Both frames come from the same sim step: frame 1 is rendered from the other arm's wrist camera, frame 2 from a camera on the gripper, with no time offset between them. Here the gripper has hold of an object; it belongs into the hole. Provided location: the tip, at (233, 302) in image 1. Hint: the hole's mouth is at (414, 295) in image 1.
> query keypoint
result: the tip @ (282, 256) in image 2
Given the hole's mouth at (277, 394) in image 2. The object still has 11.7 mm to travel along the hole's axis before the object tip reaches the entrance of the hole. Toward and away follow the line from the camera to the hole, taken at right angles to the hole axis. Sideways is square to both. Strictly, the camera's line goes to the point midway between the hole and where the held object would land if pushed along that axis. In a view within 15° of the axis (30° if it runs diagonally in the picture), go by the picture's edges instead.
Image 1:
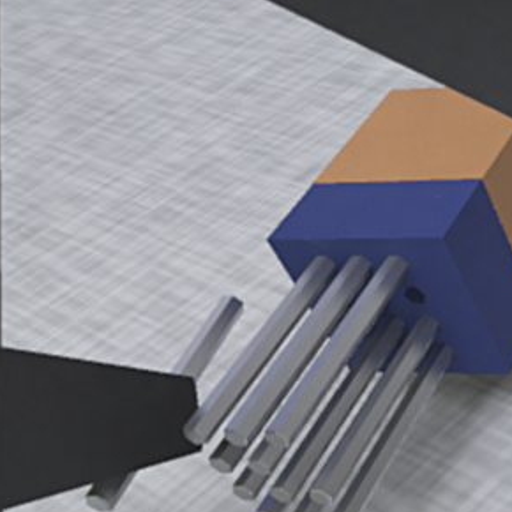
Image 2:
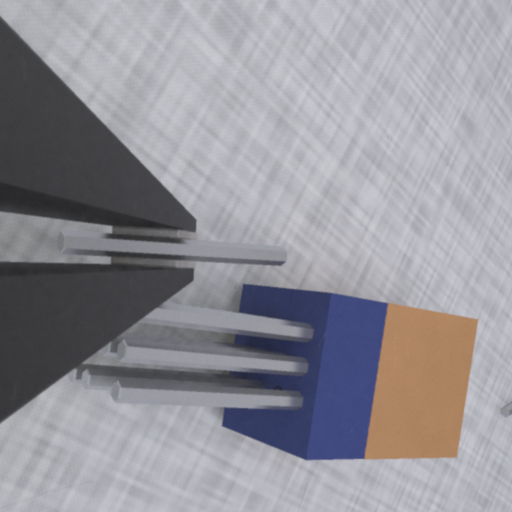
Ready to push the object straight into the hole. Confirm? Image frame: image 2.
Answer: No. Swing the object's tail end 6.5 degrees toward the top of the picture, pivoting on its tip. Shift the object 40.3 mm toward the bottom of the picture and 8.3 mm away from the viewer. Then push it straight in.
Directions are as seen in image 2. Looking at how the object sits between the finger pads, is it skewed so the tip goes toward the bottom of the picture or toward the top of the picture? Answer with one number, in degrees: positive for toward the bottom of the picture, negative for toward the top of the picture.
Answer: 0.0
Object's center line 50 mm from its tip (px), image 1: (132, 452)
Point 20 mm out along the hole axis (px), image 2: (223, 391)
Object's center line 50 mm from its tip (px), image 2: (119, 245)
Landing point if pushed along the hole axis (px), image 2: (312, 262)
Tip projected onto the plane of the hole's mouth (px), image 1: (258, 272)
